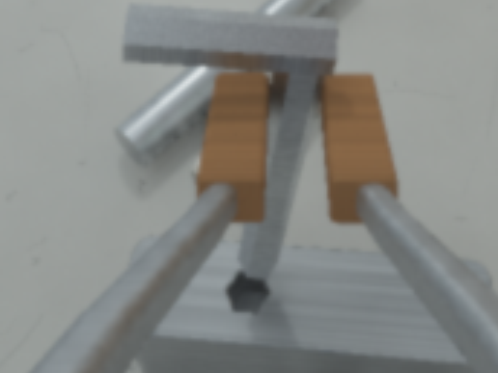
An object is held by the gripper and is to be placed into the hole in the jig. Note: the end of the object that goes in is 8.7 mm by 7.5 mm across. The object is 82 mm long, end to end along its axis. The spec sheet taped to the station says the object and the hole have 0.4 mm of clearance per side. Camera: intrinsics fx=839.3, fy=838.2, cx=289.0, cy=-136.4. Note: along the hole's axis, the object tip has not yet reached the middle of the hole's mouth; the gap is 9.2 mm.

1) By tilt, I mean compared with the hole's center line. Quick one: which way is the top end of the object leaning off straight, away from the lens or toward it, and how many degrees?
Toward the lens, 4°

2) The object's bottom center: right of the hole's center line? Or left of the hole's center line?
right

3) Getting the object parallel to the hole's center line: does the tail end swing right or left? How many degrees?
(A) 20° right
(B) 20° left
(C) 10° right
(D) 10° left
D

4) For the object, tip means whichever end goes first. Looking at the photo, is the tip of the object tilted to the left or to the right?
To the left.

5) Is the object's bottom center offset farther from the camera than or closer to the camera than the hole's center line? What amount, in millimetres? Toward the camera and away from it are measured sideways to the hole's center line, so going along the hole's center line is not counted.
farther, 1.4 mm

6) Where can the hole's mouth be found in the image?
(247, 290)

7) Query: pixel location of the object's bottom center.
(257, 261)

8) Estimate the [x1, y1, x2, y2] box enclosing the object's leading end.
[241, 245, 273, 277]

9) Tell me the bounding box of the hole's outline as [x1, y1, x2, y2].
[227, 270, 268, 311]

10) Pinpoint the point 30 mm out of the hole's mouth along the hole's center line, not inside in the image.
(232, 224)

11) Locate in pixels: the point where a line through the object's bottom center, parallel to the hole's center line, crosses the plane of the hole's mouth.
(261, 280)
